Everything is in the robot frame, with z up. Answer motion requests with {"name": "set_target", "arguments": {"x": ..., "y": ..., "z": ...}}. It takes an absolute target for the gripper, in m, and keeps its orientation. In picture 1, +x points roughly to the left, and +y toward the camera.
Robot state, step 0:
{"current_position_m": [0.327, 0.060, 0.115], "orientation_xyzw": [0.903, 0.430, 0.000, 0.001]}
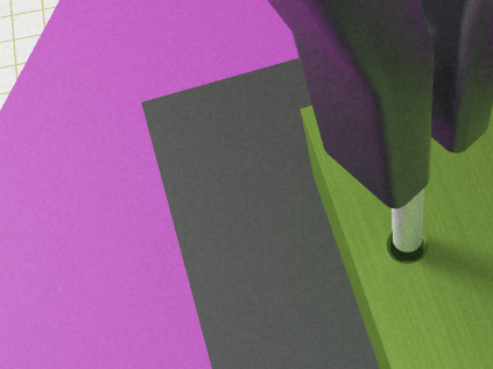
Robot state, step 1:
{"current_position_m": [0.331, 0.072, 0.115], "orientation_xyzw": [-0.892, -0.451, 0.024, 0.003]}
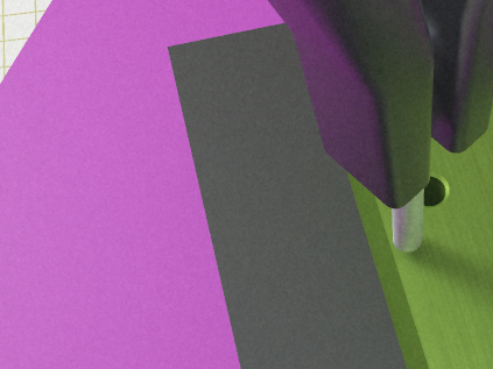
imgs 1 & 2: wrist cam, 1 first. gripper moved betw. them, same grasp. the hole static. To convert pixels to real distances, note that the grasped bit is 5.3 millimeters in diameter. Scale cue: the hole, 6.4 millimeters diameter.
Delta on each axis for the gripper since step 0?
[0.004, 0.012, 0.000]

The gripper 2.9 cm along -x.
{"name": "set_target", "arguments": {"x": 0.302, "y": 0.072, "z": 0.115}}
